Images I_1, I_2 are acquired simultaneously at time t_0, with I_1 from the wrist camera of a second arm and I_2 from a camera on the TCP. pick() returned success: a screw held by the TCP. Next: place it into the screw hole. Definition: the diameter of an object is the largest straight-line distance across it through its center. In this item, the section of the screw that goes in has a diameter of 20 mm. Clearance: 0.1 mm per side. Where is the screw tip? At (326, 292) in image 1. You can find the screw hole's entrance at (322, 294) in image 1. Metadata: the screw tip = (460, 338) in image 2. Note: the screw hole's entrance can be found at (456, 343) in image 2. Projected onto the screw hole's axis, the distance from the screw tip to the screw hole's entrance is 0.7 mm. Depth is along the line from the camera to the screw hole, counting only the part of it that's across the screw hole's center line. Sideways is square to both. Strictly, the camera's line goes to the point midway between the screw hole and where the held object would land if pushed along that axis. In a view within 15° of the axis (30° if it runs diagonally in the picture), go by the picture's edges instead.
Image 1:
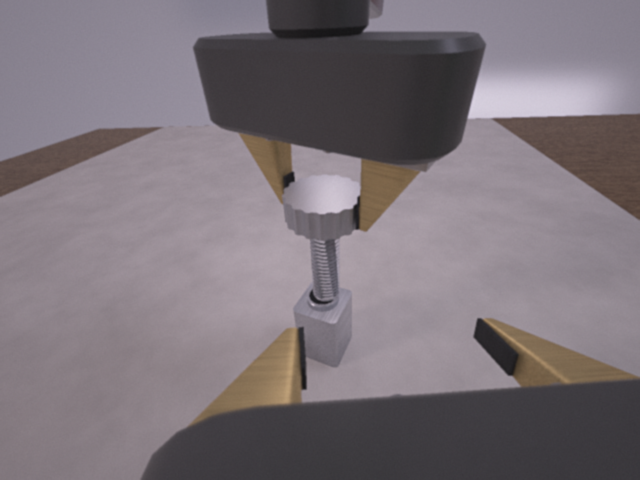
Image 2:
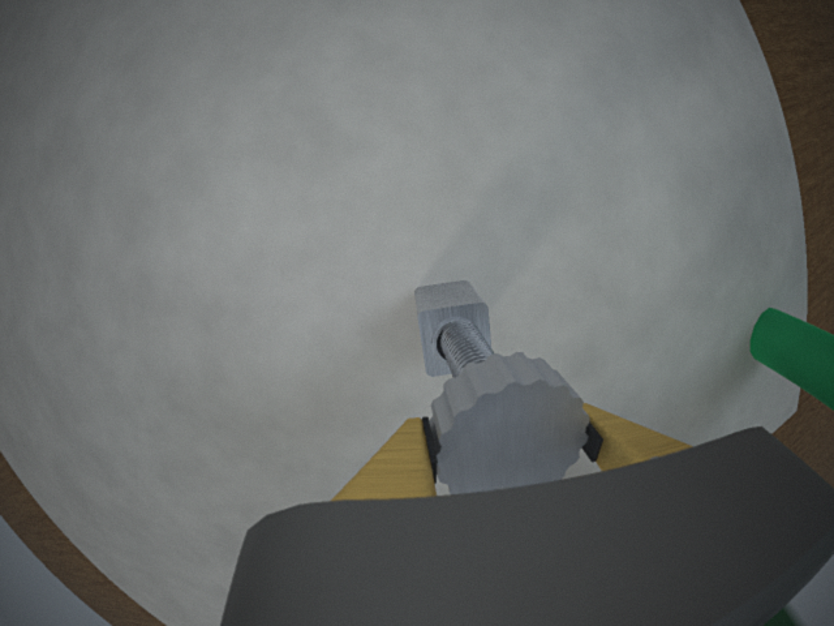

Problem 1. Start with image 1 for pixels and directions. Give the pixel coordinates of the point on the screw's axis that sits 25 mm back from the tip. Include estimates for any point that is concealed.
(325, 267)
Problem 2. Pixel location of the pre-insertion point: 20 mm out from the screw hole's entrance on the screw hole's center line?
(321, 274)
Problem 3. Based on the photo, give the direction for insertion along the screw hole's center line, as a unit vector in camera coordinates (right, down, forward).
[0.06, 0.83, 0.55]
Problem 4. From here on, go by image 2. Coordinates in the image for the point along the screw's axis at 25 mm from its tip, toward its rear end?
(471, 361)
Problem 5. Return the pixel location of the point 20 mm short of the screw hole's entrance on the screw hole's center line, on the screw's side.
(463, 360)
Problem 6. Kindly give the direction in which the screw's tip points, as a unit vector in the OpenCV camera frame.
[-0.09, -0.33, 0.94]
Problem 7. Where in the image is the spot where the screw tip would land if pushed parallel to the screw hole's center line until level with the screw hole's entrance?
(460, 337)
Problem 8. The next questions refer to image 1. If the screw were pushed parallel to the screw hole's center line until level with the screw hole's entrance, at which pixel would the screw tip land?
(326, 293)
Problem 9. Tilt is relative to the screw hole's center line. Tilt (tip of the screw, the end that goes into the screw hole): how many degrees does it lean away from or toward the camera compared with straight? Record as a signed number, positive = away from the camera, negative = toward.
4°
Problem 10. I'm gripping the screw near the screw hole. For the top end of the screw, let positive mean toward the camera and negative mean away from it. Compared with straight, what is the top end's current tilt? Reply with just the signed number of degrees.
4
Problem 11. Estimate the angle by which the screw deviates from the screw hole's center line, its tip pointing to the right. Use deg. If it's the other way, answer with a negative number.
-1
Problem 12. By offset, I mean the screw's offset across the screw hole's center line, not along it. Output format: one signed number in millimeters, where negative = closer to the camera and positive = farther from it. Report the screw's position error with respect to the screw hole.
1.6
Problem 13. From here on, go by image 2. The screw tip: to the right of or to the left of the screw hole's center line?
right
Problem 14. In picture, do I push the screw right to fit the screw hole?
No
